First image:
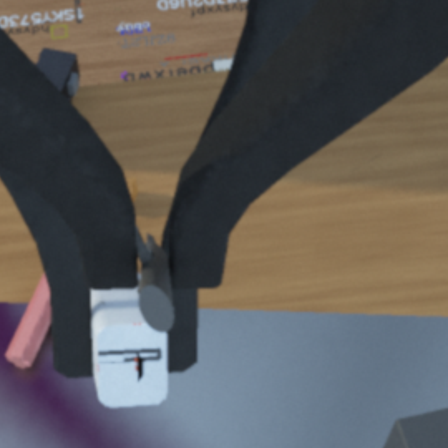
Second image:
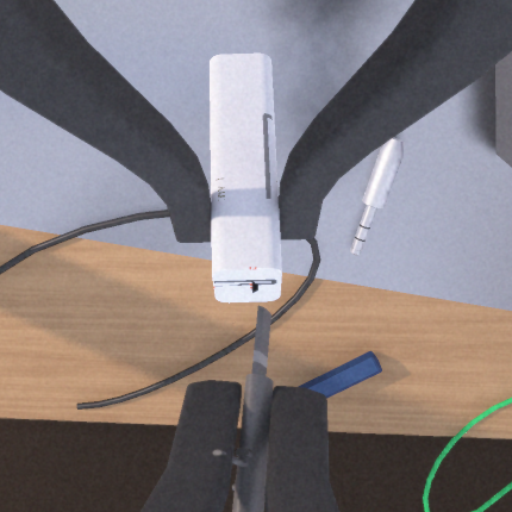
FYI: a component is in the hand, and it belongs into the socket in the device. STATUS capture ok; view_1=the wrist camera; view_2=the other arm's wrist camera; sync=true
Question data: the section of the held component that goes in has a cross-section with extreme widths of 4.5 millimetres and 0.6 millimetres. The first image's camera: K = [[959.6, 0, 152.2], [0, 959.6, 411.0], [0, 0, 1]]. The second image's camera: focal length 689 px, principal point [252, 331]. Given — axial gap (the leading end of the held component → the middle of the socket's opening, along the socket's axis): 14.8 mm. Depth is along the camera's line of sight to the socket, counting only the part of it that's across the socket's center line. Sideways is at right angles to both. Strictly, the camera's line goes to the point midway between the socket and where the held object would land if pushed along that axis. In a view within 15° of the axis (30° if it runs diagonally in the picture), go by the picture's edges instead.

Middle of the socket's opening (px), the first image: [140, 367]
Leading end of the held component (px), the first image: [154, 244]
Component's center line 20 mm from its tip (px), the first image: [155, 274]
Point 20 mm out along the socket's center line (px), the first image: [153, 407]
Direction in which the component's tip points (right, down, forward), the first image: [0.00, -0.37, 0.93]
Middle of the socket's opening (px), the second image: [255, 287]
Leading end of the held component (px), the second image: [265, 310]
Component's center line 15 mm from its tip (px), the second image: [257, 409]
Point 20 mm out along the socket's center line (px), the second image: [258, 389]
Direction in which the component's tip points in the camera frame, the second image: [0.09, -0.94, 0.34]
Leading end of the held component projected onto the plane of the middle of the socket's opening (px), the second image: [262, 221]
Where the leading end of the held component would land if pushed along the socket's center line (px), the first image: [144, 226]

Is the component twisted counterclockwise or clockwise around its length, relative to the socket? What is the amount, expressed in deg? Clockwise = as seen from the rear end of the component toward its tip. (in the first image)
23° counterclockwise

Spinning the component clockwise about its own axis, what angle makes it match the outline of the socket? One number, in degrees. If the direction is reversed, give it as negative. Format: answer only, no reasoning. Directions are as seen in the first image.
23

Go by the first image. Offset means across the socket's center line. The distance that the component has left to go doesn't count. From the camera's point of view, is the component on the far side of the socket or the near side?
The near side

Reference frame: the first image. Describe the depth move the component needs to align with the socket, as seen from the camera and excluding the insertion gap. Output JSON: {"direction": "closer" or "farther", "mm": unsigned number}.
{"direction": "farther", "mm": 23.4}

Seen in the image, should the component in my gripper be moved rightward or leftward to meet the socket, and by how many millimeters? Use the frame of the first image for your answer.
Leftward, 10.4 mm

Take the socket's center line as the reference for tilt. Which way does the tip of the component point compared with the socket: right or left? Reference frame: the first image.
Right

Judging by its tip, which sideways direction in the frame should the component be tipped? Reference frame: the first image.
Left

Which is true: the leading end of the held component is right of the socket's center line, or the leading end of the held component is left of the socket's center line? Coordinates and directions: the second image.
Right

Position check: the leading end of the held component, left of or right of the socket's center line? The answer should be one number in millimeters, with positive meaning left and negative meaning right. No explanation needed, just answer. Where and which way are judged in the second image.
-1.6
